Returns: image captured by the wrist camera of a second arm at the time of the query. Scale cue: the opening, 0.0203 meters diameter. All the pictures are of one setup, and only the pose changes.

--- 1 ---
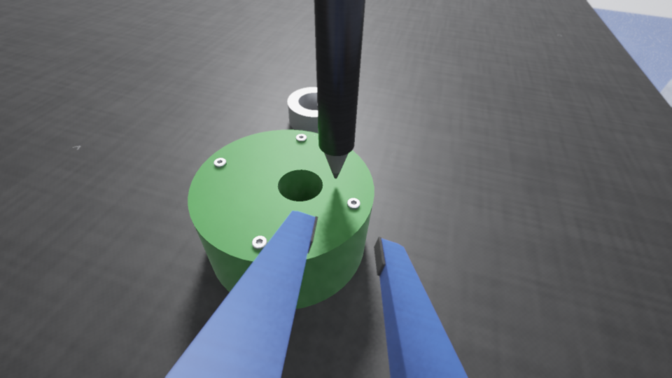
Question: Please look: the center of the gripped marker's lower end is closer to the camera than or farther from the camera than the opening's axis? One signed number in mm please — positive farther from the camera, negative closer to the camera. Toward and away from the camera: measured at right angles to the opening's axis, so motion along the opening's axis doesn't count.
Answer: 1.3
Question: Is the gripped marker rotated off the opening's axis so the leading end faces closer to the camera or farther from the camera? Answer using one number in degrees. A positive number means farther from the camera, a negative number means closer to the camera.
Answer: 2
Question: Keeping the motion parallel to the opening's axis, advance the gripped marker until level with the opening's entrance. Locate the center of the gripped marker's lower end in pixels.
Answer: (335, 183)

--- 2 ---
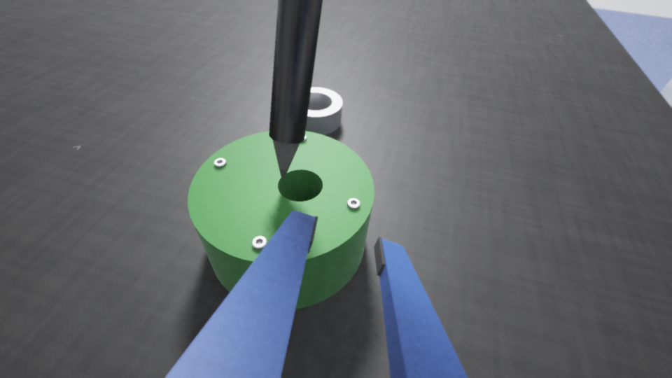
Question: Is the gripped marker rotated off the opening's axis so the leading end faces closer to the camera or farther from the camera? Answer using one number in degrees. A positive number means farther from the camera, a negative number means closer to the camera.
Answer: -13
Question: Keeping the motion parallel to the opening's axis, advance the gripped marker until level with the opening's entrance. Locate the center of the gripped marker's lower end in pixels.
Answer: (283, 184)

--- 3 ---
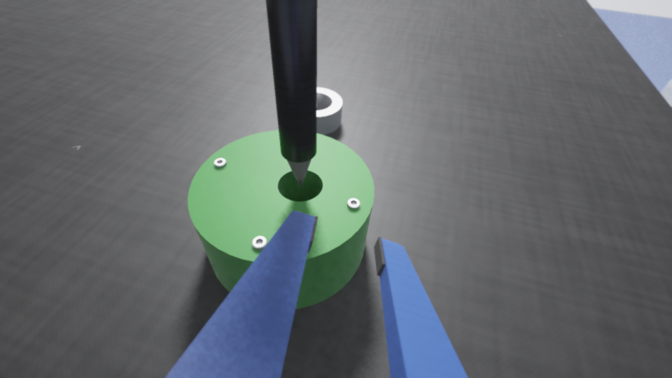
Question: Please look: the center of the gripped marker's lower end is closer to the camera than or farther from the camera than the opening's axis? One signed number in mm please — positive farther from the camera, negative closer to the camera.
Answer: 0.0
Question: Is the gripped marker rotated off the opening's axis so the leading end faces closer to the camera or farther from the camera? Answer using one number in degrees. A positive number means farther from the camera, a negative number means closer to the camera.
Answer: 0
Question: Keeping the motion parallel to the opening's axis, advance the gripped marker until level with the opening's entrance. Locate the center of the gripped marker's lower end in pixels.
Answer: (300, 184)

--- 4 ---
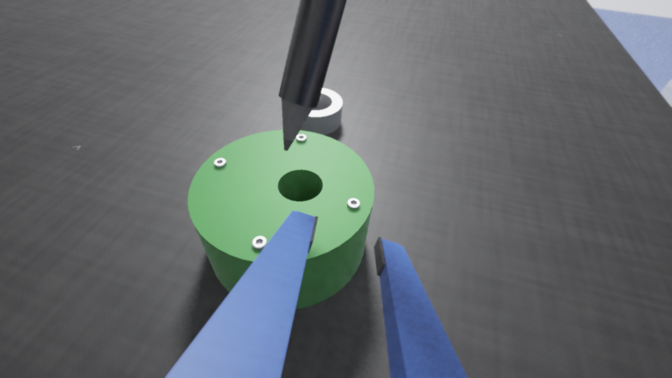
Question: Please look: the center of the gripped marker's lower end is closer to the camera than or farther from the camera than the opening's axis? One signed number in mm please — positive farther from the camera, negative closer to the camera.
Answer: -4.0
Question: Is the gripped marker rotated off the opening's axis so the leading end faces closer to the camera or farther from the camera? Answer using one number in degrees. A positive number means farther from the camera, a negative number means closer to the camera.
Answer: -20
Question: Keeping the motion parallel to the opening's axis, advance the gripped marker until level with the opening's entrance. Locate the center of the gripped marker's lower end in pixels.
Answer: (289, 191)

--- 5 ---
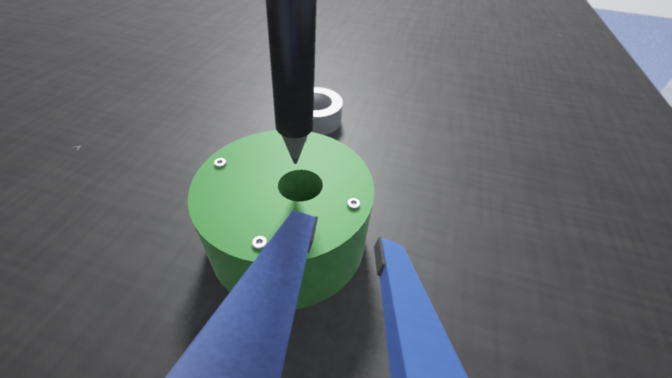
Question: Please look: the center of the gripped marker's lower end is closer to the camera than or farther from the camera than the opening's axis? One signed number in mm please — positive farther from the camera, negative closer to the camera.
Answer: 3.2
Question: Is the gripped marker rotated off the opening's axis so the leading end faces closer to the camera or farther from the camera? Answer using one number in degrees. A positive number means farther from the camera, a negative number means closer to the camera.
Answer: 2
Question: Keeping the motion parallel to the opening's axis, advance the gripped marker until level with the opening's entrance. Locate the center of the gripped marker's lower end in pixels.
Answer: (296, 179)

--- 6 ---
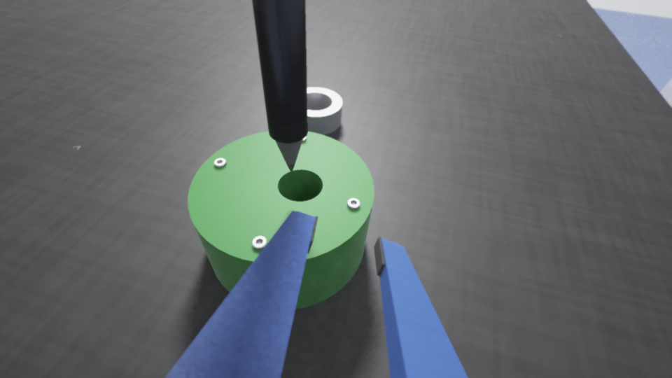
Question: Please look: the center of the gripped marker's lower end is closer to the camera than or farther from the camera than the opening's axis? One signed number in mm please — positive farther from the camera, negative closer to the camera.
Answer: -2.9
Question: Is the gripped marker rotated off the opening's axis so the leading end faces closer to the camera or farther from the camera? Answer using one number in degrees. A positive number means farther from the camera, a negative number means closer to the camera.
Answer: 0
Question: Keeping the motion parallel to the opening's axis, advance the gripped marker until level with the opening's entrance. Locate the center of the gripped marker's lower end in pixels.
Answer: (292, 189)
